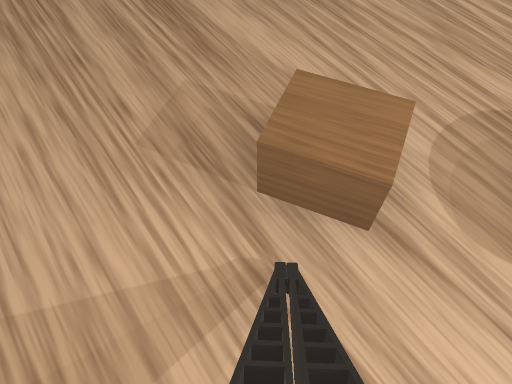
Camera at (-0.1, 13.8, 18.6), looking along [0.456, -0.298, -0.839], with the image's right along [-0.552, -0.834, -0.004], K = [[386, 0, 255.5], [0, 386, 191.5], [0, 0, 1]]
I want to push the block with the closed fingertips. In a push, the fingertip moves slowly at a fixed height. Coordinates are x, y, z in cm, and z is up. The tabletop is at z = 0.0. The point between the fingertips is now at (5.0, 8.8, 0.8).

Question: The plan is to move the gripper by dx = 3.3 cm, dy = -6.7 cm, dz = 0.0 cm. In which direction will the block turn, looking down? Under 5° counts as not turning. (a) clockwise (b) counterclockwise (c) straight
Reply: b
